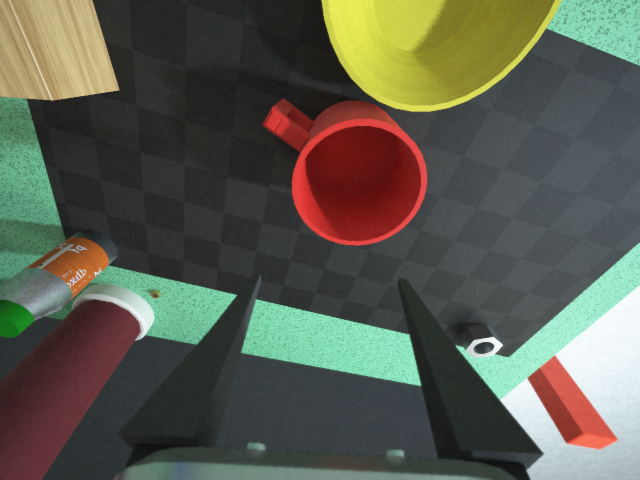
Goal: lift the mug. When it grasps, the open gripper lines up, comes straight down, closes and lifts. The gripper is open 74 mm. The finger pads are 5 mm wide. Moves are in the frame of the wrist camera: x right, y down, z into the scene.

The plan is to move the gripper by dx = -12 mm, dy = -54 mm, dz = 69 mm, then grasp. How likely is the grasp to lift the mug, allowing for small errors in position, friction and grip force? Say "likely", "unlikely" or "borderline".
likely
